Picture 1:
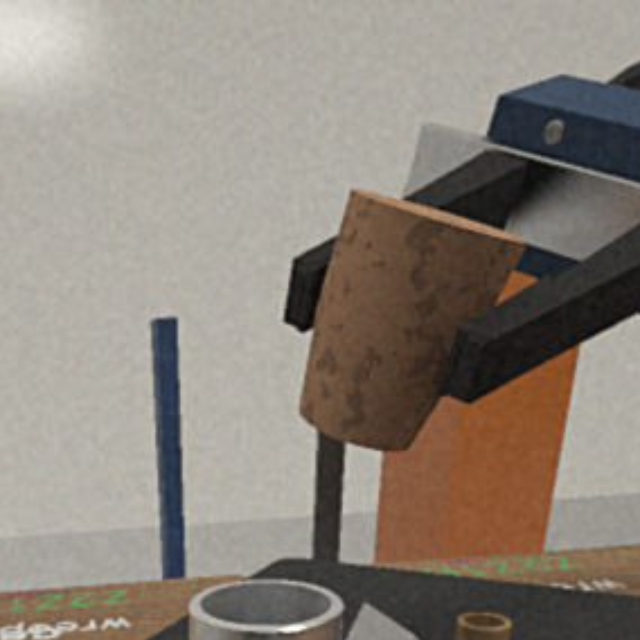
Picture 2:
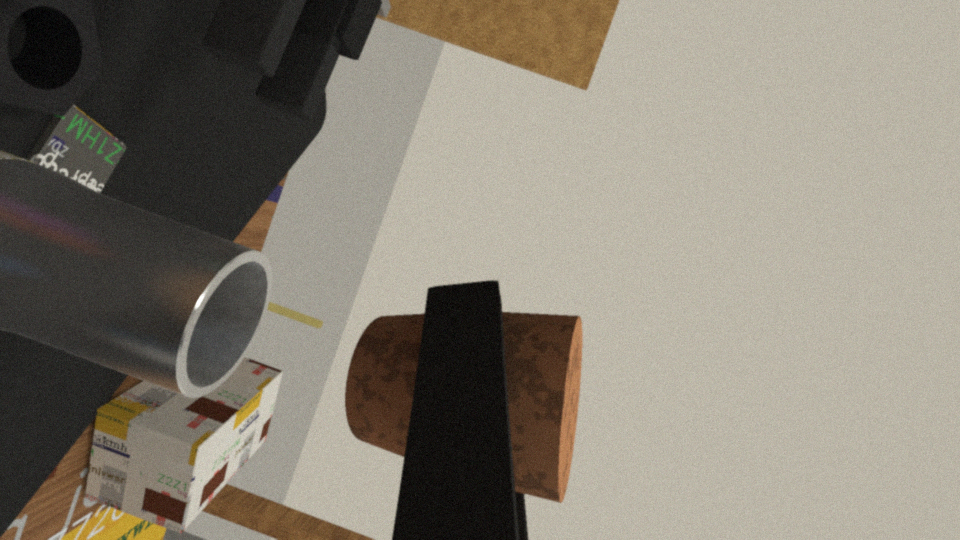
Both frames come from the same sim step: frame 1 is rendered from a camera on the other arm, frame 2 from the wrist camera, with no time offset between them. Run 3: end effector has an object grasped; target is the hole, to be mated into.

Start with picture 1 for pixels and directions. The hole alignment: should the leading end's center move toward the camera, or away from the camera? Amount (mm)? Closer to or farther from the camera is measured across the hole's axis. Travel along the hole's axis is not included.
0 mm

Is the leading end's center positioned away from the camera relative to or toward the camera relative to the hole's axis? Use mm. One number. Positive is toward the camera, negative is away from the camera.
0

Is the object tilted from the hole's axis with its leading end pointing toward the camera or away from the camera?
Away

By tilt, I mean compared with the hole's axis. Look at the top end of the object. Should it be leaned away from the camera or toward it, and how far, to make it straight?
Away from the camera, 11 degrees

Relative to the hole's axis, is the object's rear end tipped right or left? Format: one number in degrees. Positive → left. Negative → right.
-18

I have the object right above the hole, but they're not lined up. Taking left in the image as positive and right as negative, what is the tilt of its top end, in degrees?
-18°

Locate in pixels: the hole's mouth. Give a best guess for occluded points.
(265, 602)

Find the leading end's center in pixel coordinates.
(354, 426)

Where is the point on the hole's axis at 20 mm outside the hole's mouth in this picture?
(266, 524)

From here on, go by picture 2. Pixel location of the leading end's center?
(377, 377)

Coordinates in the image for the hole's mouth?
(231, 323)

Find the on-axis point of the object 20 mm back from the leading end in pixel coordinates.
(465, 390)

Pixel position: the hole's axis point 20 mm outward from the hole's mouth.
(304, 350)

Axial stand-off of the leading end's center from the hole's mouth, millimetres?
42 mm

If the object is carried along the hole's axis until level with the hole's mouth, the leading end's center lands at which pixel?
(195, 310)

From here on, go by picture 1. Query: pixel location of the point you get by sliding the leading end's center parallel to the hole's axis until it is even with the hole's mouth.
(343, 603)
